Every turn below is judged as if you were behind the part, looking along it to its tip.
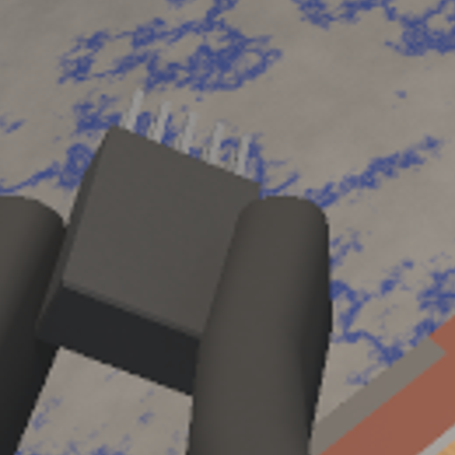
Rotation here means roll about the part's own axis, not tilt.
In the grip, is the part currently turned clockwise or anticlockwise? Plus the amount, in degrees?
29° clockwise

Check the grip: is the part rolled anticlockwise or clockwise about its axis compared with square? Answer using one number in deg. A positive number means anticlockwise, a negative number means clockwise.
-29
